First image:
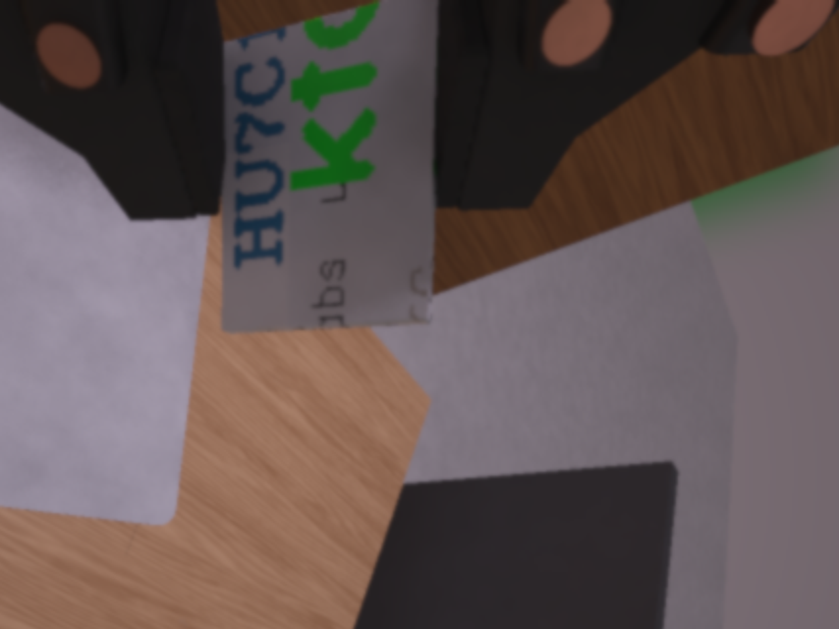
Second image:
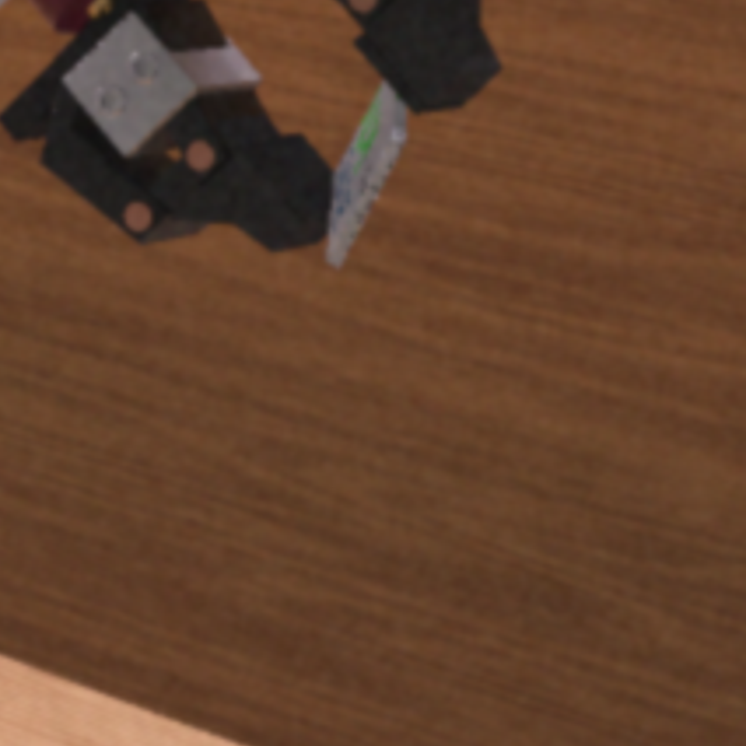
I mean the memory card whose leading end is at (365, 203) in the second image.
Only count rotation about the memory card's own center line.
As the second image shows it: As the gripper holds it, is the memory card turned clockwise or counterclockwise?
counterclockwise
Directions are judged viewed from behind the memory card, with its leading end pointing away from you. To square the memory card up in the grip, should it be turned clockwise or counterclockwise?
counterclockwise
